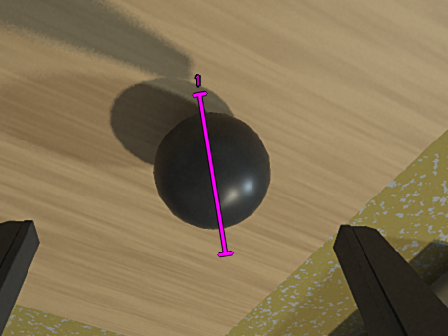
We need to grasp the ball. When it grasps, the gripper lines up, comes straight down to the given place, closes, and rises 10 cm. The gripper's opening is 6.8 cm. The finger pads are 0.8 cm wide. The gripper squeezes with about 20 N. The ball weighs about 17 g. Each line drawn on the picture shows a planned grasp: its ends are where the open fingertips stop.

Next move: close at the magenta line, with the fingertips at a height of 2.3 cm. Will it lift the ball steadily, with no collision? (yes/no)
yes
